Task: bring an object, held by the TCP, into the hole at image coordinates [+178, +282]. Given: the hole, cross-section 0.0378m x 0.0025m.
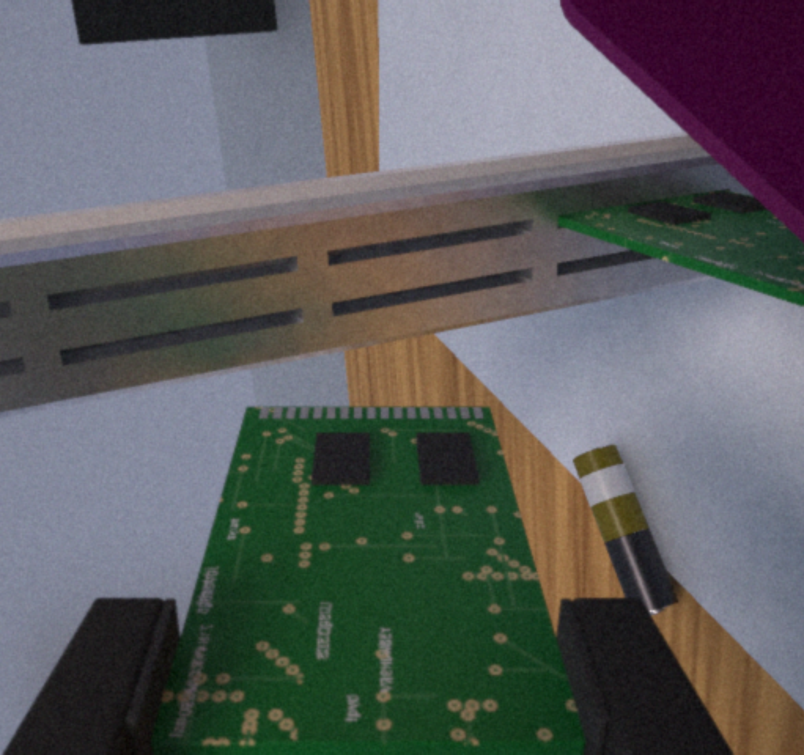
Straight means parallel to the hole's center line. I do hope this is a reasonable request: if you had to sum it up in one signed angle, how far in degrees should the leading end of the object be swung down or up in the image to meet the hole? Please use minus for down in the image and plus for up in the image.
-4°
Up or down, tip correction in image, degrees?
Down 4°
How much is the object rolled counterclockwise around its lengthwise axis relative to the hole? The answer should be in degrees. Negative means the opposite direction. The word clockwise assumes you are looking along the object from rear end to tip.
-3
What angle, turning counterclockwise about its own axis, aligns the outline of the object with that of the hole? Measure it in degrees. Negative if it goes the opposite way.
3
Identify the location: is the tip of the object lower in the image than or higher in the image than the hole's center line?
lower
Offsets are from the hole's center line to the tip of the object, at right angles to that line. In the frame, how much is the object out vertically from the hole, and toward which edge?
18.3 mm, toward the bottom edge
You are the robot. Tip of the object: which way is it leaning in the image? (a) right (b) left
a
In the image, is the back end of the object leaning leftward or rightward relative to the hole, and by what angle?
Leftward, 21°
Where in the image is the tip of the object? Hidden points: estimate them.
(368, 410)
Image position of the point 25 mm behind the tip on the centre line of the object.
(368, 503)
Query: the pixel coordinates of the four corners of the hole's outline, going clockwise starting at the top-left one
(46, 294), (296, 255), (298, 270), (50, 310)
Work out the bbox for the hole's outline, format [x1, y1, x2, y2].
[46, 255, 298, 310]
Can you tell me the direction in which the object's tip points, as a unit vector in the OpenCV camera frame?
[0.00, -0.43, 0.90]
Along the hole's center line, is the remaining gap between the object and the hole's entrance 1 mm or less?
no
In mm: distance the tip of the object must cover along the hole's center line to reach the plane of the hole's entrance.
16.8 mm
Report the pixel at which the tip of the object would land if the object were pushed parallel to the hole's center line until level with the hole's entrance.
(333, 373)
